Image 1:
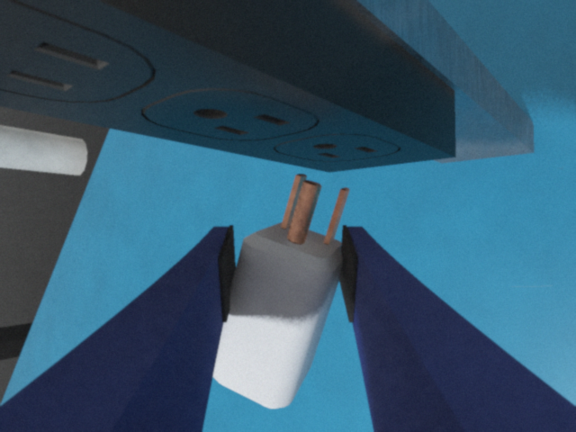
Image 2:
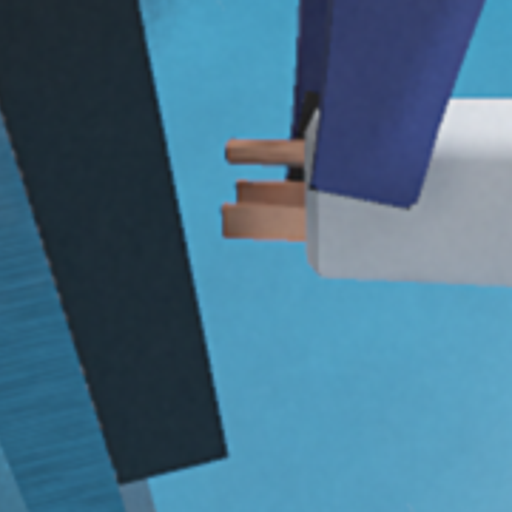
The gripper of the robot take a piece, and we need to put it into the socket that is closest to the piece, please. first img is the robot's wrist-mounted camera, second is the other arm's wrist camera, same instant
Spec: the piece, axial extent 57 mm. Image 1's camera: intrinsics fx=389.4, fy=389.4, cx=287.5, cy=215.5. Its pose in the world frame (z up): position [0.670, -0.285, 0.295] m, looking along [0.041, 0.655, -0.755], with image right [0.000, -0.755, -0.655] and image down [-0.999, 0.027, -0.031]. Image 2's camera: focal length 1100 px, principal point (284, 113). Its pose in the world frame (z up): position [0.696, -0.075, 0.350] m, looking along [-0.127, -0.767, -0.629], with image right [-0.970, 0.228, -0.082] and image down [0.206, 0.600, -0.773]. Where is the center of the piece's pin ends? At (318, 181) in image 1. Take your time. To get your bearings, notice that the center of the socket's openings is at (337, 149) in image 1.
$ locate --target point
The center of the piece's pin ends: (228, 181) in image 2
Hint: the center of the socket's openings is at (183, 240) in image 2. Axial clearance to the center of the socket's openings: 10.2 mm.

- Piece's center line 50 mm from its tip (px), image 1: (268, 350)
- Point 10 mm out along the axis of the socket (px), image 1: (337, 185)
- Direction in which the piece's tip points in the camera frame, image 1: [0.27, -0.94, -0.20]
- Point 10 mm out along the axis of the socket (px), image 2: (235, 228)
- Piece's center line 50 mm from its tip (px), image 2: (504, 191)
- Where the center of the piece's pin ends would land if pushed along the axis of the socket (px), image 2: (173, 193)
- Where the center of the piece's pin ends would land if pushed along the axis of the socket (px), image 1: (318, 142)

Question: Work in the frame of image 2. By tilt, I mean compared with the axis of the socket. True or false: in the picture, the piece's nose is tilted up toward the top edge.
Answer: True

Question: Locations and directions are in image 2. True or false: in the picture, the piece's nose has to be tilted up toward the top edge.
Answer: False

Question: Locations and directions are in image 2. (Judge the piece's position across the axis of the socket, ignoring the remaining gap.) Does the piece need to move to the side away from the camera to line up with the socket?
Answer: Yes

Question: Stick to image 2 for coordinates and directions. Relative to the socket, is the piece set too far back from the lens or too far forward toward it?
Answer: Too far forward toward the lens, 6 mm.

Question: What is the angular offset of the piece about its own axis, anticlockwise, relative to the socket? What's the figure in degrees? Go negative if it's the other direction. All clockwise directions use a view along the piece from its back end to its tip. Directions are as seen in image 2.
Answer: -23.8

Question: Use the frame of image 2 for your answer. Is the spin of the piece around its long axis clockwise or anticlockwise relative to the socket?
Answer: Clockwise

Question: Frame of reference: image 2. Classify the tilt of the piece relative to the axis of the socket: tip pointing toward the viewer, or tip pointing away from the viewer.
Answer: Away

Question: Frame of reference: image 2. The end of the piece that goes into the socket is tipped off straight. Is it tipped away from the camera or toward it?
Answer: away

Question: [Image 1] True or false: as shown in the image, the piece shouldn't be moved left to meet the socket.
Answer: True

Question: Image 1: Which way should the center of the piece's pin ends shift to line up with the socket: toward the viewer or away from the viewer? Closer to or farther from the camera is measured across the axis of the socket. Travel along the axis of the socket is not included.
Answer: Away

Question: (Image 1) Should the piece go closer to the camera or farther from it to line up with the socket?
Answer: Farther
